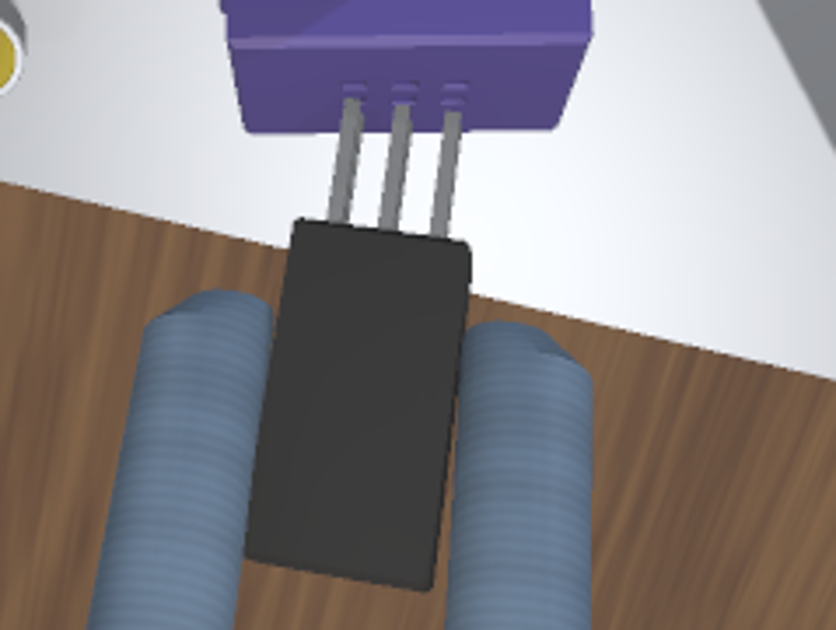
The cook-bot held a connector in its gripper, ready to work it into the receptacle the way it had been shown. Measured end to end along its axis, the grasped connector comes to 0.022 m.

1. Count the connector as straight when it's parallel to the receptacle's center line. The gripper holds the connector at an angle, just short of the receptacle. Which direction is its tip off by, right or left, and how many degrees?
Right, 9.8 degrees
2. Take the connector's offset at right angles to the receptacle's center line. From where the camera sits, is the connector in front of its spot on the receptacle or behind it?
behind
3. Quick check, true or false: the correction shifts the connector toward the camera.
True
